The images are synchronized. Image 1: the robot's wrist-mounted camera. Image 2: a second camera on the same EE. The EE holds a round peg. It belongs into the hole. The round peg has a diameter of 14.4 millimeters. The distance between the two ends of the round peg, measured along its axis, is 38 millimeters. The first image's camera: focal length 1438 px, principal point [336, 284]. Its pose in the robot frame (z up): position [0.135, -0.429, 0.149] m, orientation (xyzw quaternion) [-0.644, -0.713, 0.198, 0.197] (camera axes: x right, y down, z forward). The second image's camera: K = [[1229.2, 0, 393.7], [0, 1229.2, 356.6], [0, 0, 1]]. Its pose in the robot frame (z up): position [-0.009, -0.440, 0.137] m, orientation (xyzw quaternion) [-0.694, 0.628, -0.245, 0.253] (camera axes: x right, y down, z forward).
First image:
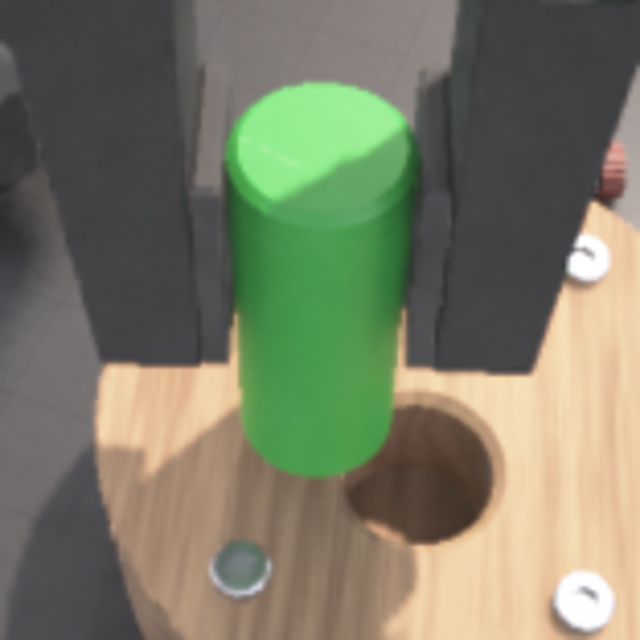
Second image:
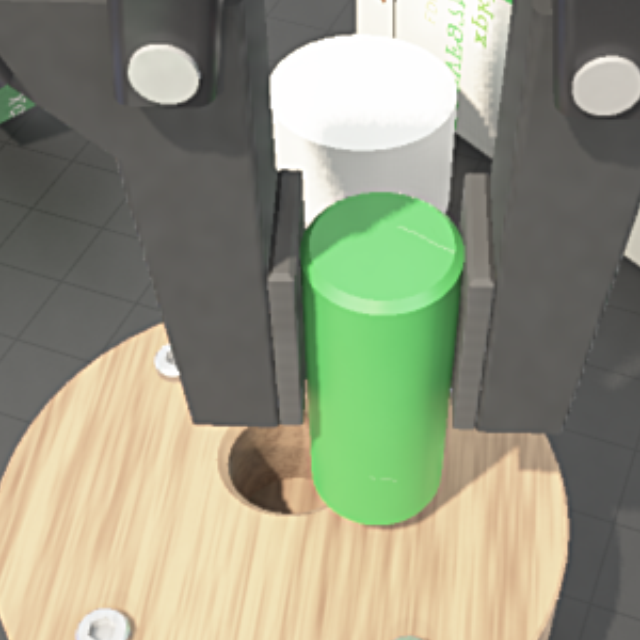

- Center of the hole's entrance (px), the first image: [418, 468]
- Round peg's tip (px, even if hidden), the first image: [316, 414]
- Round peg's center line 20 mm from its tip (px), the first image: [319, 288]
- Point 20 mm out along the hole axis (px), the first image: [436, 365]
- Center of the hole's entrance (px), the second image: [291, 455]
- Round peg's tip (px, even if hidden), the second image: [376, 472]
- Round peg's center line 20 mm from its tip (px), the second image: [379, 365]
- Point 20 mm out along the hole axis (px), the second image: [283, 338]
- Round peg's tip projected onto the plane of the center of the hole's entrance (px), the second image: [376, 486]
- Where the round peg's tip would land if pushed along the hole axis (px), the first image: [315, 427]
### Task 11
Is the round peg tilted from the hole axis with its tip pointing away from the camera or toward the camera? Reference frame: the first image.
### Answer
Toward
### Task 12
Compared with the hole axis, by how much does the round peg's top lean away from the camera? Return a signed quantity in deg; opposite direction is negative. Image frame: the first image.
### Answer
4
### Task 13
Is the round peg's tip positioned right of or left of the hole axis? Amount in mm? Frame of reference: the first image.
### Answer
10.2 mm left
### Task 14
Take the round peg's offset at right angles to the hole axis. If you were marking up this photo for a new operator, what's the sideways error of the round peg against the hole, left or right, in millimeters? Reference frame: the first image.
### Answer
Left, 10.2 mm
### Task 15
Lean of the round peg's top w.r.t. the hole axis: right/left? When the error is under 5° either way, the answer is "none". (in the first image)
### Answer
none
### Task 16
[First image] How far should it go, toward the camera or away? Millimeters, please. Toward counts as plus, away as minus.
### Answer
+3.2 mm
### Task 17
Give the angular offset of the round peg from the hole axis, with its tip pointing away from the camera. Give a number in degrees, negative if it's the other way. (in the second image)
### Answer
4
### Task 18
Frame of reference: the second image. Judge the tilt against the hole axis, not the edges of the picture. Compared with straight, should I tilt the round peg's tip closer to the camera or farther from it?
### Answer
Closer to the camera.
